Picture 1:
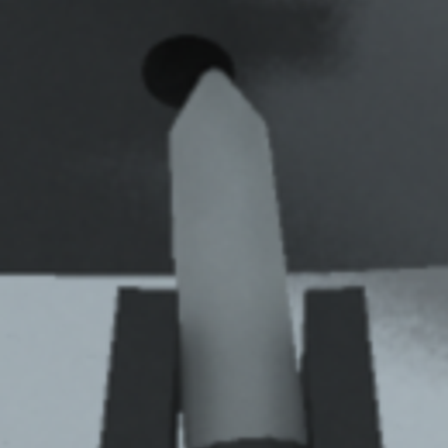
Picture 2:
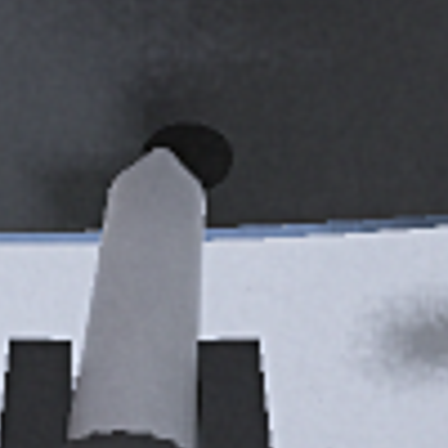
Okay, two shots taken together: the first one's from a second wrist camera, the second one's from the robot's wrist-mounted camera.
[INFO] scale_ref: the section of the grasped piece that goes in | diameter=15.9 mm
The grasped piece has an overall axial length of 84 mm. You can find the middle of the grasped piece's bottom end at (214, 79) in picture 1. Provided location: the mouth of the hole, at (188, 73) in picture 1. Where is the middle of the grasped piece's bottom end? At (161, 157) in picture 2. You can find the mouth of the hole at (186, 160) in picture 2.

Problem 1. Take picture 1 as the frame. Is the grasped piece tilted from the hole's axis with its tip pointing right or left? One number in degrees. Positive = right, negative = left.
-5
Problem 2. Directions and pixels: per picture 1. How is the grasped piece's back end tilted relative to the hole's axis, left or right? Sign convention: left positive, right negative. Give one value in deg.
-5
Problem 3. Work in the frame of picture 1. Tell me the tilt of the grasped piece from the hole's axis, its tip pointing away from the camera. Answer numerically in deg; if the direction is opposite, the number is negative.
-6
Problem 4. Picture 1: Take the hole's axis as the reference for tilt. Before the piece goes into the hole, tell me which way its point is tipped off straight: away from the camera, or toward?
Toward
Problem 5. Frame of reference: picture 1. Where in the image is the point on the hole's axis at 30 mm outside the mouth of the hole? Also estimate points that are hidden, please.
(180, 188)
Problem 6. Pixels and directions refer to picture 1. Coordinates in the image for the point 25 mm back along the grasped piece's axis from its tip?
(222, 184)
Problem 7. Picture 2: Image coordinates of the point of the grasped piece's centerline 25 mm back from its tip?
(152, 240)
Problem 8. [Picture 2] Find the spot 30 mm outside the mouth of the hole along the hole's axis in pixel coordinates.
(193, 277)
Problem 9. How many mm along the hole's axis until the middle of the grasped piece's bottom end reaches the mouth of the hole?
0.4 mm
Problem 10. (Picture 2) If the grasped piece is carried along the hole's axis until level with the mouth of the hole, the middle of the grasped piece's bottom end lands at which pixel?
(161, 156)
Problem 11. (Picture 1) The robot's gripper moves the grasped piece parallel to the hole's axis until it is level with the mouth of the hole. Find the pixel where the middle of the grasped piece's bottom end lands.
(214, 78)
